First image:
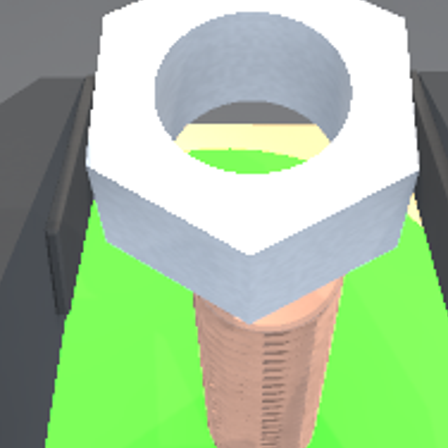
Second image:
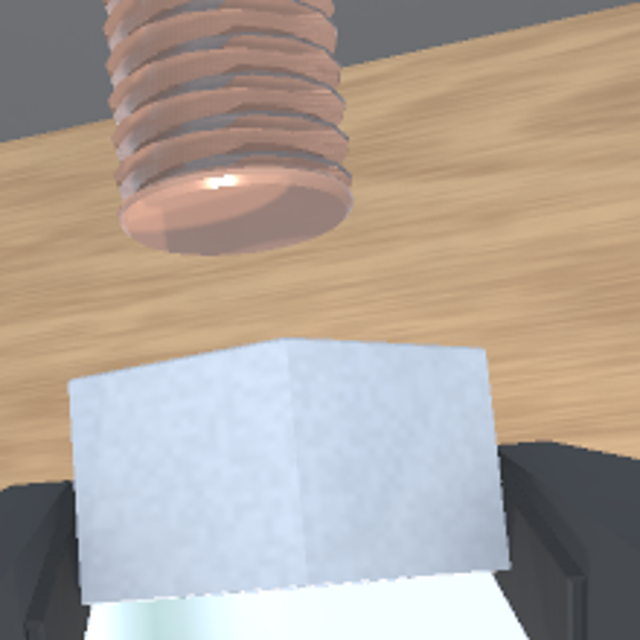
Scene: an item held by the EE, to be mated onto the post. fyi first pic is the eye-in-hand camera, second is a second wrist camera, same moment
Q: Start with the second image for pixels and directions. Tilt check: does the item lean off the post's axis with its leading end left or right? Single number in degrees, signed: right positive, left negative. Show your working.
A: Leading end at (271, 384)
20 mm back along its center line: (289, 584)
If it were straight, that would be at (289, 584)
The difference has a component of 0.0 px right
At about 10.17 px/mm, that's 0.0 / 10.17 = 0.0 mm
Its back end leans asin(0.0 / 20) = 0° that way
Answer: 0

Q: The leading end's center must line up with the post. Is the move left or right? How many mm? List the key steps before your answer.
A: Leading end at (271, 384), post at (237, 222)
Gap along the axis ≈ 15.5 mm
Pushed straight on, it lands at (258, 236)
Its miss has a component of 19.9 px right
Scale that way ≈ 9.91 px/mm
Offset = 19.9 / 9.91 = 2.0 mm
Answer: left, 2.0 mm

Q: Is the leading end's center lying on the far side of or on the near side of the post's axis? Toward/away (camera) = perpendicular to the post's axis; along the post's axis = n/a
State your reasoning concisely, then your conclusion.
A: The second image: leading end at (271, 384), post at (237, 222)
The first image: leading end at (252, 172), post at (266, 255)
Let g be the gap along the axis, d the offset away from the second image's camera, and s the offset to the right in the second image
s ≈ 2.0 mm
In the second image it looks 16.4 mm out along the axis: 0.95 g + 0.31 d = 16.4
In the first image it looks 11.3 mm out along the axis: 0.43 g + 0.9 d - 0.08 s = 11.3
Solving: g = 15.5 mm, d = 5.3 mm
Answer: far side
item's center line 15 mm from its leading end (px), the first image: (252, 112)
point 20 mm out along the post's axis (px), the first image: (269, 190)
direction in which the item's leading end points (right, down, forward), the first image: [0.02, 0.57, 0.82]
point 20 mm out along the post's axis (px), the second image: (254, 422)
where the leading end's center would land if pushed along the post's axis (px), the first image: (251, 224)
